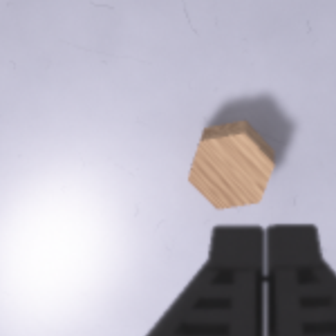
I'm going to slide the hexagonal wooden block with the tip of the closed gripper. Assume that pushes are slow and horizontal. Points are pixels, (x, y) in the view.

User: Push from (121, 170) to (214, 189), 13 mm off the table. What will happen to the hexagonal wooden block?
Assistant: It slides, and turns counterclockwise by about 25° (seen from above).

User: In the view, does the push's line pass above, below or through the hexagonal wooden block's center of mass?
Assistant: Below it

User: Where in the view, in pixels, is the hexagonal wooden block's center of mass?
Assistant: (231, 165)

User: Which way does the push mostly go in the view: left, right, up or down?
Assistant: right
